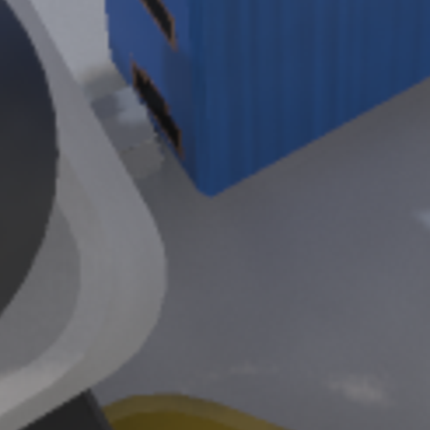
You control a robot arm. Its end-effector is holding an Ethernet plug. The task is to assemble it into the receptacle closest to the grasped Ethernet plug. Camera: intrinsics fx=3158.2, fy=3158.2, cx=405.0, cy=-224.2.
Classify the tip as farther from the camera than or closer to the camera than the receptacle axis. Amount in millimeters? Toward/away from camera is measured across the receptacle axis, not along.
Hard to tell from this view: probably between 6 mm closer and 4 mm farther. A closer look or another angle would help.

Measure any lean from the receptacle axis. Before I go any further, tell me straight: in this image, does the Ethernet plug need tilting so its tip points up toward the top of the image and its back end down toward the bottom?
Yes

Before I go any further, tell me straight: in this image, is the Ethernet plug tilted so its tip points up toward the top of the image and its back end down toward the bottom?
No

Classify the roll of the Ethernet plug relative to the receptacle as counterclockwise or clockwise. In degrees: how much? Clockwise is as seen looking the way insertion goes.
18 deg clockwise

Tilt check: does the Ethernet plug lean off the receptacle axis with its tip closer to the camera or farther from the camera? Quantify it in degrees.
2 deg closer

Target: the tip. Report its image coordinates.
(147, 127)

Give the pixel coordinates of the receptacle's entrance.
(157, 108)

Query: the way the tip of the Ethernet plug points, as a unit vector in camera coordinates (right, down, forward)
[0.90, -0.35, 0.28]

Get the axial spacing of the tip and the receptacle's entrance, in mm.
3

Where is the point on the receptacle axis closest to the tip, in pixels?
(140, 117)

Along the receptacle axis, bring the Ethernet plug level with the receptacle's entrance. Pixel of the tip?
(163, 118)

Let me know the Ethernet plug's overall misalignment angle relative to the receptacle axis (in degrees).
6
